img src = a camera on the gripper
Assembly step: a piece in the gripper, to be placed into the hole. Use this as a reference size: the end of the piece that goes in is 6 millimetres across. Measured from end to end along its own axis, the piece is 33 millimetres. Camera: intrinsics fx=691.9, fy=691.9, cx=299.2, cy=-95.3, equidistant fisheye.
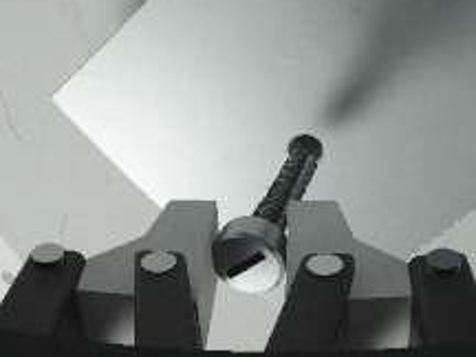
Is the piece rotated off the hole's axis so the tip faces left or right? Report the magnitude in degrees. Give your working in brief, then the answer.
Tip at (301, 162)
30 mm back along its center line: (251, 254)
If it were straight, that would be at (277, 258)
The difference has a component of 26.8 px left
At about 6.84 px/mm, that's 26.8 / 6.84 = 3.9 mm
Its back end leans asin(3.9 / 30) = 7° that way, so its tip points right
So: Right, 7 degrees

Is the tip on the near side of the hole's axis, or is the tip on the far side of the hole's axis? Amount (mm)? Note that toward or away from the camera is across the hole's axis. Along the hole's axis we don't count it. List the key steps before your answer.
Tip at (301, 162), hole at (306, 150)
Gap along the axis ≈ 6.3 mm
Pushed straight in, it lands at (305, 147)
Its miss has a component of 3.0 px to the near side
Scale that way ≈ 4.48 px/mm
Offset = 3.0 / 4.48 = 0.7 mm
So: Near side, 0.7 mm

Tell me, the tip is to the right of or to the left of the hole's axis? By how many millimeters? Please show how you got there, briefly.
Tip at (301, 162), hole at (306, 150)
Gap along the axis ≈ 6.3 mm
Pushed straight in, it lands at (305, 147)
Its miss has a component of 1.2 px left
Scale that way ≈ 5.19 px/mm
Offset = 1.2 / 5.19 = 0.2 mm
So: Left, 0.2 mm

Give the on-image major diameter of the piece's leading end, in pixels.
31 px

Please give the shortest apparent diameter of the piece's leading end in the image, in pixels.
26 px

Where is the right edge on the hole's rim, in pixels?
(322, 154)

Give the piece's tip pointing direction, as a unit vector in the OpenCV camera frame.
[0.25, -0.13, 0.96]

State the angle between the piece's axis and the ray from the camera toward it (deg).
32 degrees
